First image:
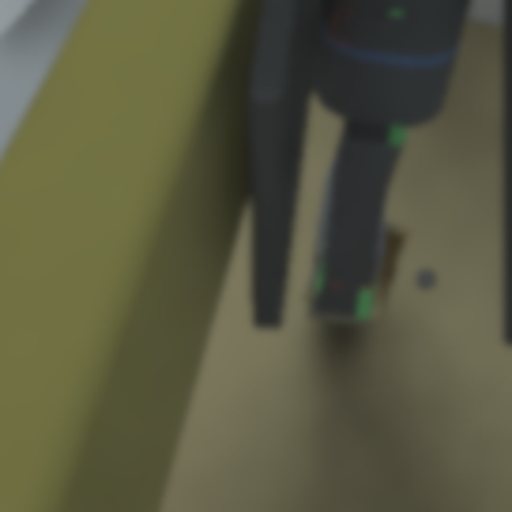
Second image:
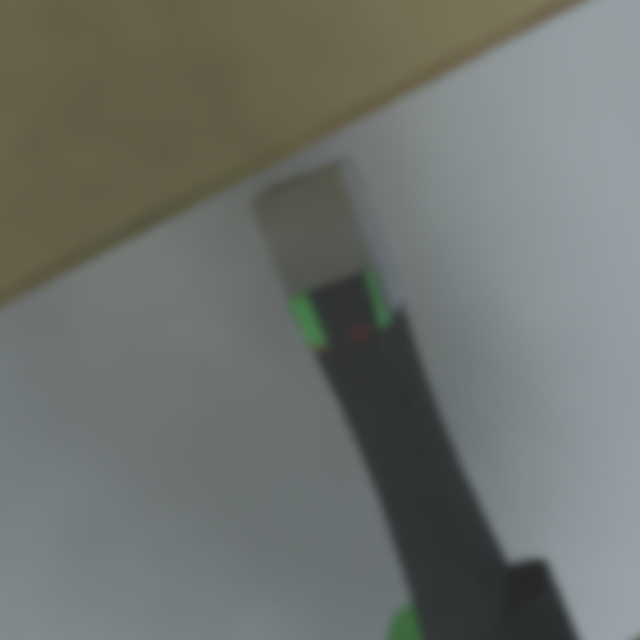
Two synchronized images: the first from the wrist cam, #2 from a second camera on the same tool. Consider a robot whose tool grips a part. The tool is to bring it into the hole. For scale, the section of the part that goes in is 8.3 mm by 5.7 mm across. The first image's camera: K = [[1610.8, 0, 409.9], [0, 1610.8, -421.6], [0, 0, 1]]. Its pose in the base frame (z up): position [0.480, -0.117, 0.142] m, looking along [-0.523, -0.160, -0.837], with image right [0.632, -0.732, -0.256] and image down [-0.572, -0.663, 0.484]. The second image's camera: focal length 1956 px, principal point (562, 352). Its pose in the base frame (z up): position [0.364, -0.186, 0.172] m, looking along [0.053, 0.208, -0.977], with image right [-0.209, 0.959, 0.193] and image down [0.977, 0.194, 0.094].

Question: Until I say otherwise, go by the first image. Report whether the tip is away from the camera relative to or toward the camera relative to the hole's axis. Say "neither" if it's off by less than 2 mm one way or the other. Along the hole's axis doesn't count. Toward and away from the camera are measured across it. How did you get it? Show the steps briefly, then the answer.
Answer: The first image: tip at (341, 282), hole at (357, 263)
The second image: tip at (302, 176), hole at (277, 149)
Let g be the gap along the axis, d the offset away from the first image's camera, and s the offset to the right in the first image
s ≈ -1.5 mm
In the first image it looks -1.5 mm out along the axis: 0.6 g + 0.8 d + 0.01 s = -1.5
In the second image it looks 2.1 mm out along the axis: 1.0 g - 0.02 d = 2.1
Solving: g = 2.0 mm, d = -3.4 mm
Answer: toward
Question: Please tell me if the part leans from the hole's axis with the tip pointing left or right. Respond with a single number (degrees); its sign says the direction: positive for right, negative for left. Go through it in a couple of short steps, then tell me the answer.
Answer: Tip at (341, 282)
30 mm back along its center line: (383, 55)
If it were straight, that would be at (339, 46)
The difference has a component of 43.3 px right
At about 12.27 px/mm, that's 43.3 / 12.27 = 3.5 mm
Its back end leans asin(3.5 / 30) = 7° that way, so its tip points left
Answer: -7
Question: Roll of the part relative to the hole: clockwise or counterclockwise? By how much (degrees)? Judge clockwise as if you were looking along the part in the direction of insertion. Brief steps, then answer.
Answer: Across its tip, its midline runs from (312, 278) to (371, 286)
Matched to the hole, that would run from (313, 273) to (369, 291)
So it's rolled about 12° counterclockwise
Answer: 12° counterclockwise
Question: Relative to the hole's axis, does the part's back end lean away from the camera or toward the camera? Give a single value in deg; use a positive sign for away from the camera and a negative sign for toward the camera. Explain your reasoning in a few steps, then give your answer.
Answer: If it were straight, the part would be seen about 36° from end-on
It's seen about 35° from end-on
Its back end leans 36 - 35 = 1° toward the camera, so its tip points away from the camera
Answer: -1
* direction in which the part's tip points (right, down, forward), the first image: [-0.13, 0.84, 0.52]
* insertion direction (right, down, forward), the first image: [-0.02, 0.86, 0.50]
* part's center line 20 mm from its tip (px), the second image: (419, 476)
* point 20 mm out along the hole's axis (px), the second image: (426, 427)
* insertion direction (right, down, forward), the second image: [-0.45, -0.87, -0.17]
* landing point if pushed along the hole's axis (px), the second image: (286, 146)
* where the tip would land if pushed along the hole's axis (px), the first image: (341, 297)
